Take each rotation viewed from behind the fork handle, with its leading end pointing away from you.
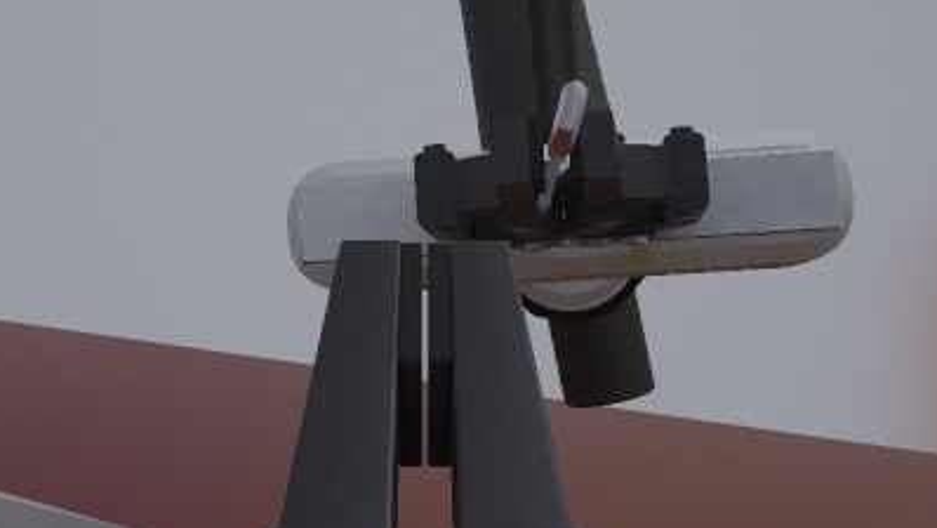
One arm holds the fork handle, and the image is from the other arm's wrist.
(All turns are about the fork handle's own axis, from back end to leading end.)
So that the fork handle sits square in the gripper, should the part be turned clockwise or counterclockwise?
clockwise
